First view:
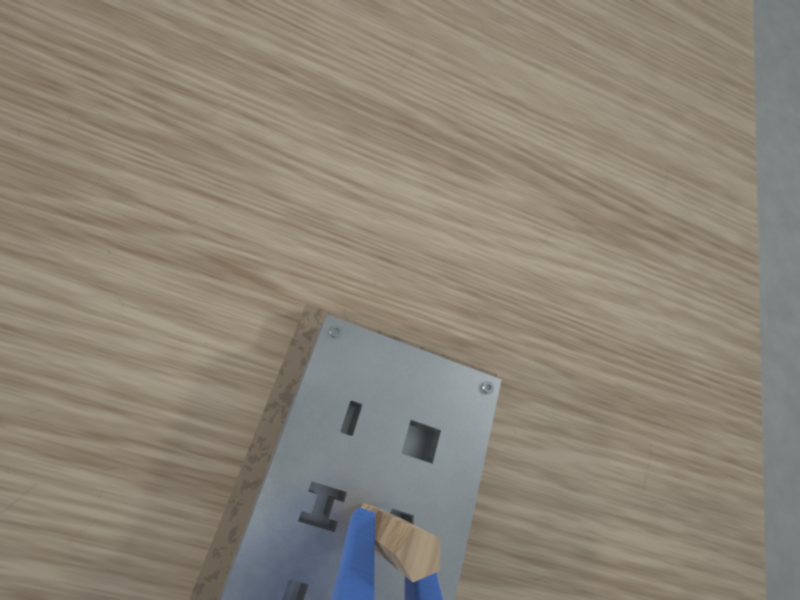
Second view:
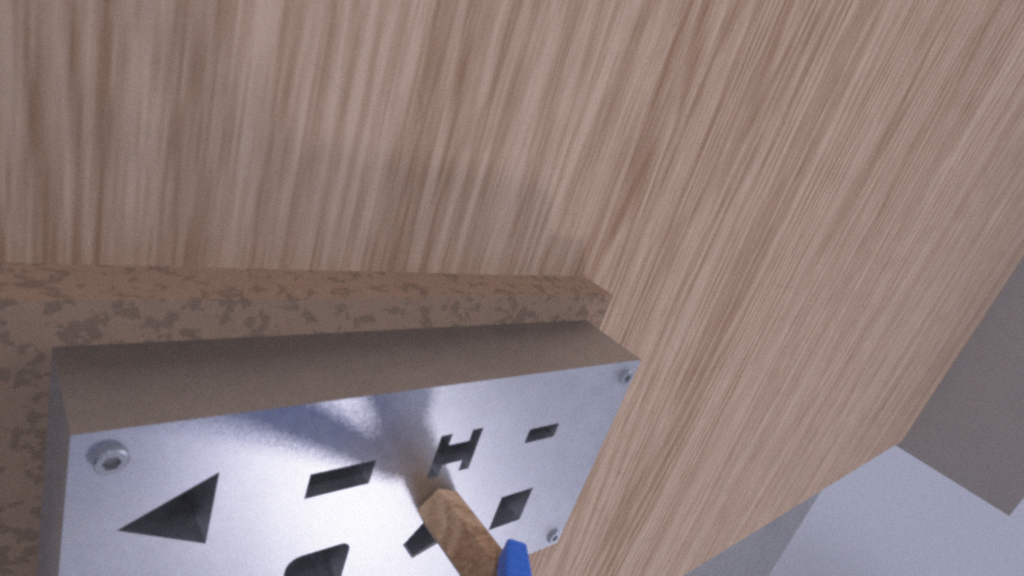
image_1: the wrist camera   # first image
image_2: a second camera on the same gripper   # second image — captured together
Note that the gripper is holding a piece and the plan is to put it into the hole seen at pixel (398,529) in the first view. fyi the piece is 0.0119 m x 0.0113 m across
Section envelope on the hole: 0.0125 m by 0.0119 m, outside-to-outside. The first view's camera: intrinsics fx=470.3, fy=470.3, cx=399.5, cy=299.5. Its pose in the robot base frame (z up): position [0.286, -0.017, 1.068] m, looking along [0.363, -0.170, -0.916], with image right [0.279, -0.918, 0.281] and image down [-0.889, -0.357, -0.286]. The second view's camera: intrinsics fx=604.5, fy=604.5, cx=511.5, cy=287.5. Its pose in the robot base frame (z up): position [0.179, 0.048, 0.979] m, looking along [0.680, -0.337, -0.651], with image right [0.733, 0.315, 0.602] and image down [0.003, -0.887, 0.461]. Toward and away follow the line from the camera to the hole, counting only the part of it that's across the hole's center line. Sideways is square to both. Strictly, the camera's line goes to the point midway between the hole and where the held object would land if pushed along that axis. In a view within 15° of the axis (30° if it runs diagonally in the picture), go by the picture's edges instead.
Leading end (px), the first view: (368, 521)
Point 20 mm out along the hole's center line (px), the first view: (416, 539)
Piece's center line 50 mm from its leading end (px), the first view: (413, 549)
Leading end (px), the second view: (436, 504)
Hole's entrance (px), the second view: (425, 537)
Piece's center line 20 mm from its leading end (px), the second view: (479, 563)
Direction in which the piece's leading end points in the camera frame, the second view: [-0.60, -0.47, 0.65]
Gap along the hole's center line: 0.2 mm
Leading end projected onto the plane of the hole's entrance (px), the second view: (436, 504)
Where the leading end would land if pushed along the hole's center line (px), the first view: (368, 520)
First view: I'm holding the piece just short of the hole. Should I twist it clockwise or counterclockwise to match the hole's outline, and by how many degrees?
Counterclockwise, 3 degrees.
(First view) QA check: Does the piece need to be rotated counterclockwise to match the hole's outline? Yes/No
Yes
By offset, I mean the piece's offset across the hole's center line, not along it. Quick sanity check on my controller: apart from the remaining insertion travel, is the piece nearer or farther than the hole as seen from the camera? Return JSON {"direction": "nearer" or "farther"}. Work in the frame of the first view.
{"direction": "nearer"}
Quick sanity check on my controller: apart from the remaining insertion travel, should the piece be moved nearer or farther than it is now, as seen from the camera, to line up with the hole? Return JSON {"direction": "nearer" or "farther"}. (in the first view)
{"direction": "farther"}
